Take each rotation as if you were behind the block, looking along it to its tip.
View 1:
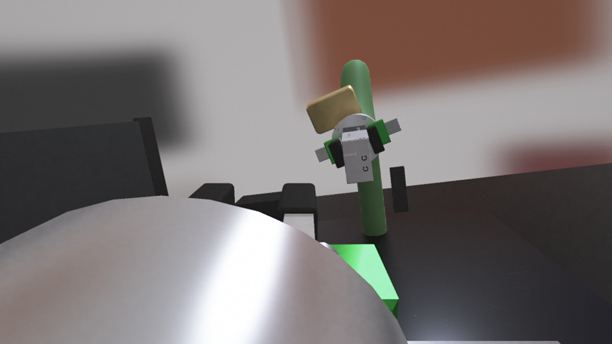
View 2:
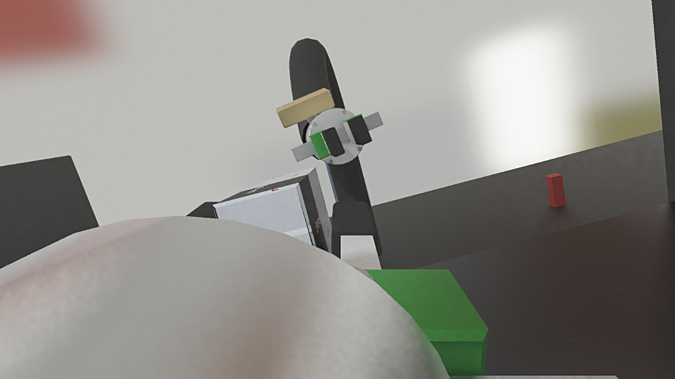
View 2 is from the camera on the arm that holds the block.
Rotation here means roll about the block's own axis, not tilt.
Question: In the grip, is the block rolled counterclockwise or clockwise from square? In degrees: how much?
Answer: Counterclockwise, 15°
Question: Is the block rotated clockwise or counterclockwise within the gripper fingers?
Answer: Counterclockwise
